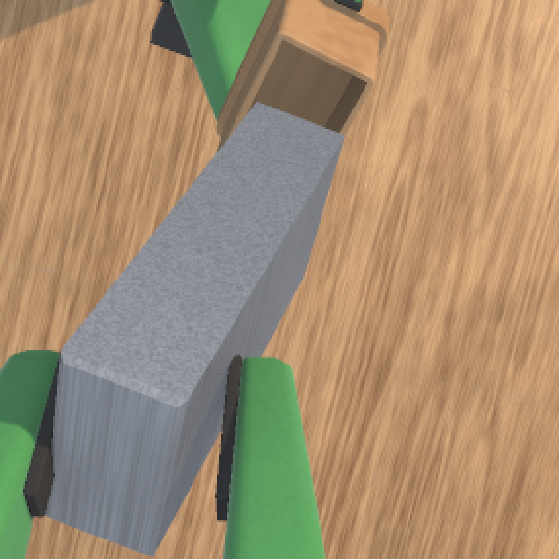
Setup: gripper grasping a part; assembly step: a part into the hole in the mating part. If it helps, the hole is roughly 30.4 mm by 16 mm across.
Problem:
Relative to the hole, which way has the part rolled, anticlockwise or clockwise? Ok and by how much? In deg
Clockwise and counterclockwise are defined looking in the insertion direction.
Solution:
Anticlockwise, 11.9°
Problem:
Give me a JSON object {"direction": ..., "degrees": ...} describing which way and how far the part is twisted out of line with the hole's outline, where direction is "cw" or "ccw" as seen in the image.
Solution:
{"direction": "ccw", "degrees": 11.9}
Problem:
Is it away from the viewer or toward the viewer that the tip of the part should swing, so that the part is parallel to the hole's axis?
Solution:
Toward
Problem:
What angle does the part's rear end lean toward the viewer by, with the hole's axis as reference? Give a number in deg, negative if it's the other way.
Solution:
+2.3
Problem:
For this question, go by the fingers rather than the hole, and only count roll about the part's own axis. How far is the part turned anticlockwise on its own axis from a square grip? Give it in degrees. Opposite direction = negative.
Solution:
-12.5
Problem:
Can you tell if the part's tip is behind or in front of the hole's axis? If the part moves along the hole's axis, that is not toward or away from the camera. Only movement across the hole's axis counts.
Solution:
Behind
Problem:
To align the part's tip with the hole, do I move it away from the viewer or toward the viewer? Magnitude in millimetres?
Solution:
Toward, 4.4 mm
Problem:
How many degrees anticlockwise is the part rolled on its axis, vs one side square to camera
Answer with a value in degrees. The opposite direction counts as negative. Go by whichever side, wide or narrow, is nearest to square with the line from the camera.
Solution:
+15.3
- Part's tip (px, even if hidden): (283, 192)
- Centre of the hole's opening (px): (289, 132)
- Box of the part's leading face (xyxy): [231, 105, 340, 270]
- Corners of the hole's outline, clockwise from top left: (282, 39), (367, 82), (294, 213), (216, 177)
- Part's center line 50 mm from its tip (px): (173, 363)
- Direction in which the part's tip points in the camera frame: [0.24, -0.63, 0.74]
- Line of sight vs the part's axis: 33.5°
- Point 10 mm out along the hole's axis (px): (282, 162)
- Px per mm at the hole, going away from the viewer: 5.0
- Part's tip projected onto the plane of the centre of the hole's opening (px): (290, 154)
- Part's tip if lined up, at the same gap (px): (281, 169)
